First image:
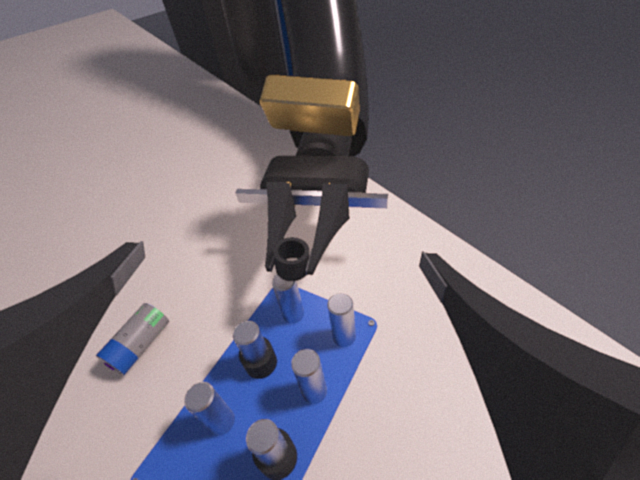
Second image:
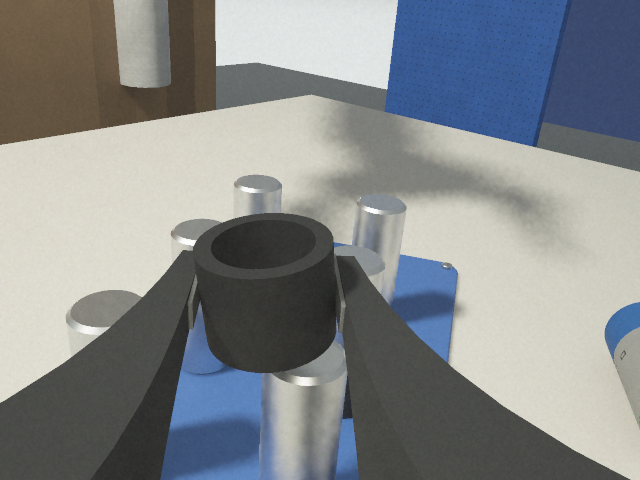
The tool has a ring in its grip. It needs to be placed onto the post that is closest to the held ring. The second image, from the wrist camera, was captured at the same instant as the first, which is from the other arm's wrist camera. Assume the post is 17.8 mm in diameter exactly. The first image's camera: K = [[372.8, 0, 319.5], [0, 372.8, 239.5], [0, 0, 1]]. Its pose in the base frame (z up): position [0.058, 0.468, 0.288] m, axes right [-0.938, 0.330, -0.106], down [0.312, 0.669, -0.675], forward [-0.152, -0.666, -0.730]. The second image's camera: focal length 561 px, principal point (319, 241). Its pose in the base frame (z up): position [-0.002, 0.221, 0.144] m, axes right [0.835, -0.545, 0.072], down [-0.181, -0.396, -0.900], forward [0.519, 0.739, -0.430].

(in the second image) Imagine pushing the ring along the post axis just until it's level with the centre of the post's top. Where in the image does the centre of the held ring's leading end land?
(270, 367)

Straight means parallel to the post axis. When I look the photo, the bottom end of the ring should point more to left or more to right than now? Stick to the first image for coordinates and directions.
right

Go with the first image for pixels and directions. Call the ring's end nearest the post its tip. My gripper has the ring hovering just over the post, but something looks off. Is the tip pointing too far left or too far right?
Too far left.

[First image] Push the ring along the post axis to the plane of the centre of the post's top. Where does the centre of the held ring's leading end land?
(294, 275)

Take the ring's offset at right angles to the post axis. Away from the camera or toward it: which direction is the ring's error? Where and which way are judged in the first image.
Away from the camera.

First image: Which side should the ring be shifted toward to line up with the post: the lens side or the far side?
the lens side

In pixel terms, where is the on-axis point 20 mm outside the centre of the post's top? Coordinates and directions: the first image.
(278, 262)

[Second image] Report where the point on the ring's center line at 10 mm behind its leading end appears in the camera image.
(268, 286)

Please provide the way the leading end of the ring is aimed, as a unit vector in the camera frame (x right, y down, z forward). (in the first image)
[-0.01, 0.69, 0.73]

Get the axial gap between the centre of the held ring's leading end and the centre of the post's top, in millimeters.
8.6

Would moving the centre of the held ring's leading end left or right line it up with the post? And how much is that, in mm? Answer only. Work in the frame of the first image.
8.6 mm left

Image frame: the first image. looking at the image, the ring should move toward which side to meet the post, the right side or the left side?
the left side

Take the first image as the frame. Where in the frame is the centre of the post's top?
(283, 280)

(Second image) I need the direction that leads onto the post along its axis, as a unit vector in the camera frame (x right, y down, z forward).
[-0.07, 0.90, 0.43]

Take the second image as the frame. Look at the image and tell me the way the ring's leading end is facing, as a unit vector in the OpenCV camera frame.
[0.04, 0.88, 0.46]

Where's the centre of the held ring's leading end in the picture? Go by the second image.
(272, 331)

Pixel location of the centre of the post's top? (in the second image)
(306, 352)

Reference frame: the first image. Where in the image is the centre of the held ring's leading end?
(292, 268)

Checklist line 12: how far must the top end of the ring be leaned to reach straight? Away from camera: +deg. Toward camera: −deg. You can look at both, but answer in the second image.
2.2°
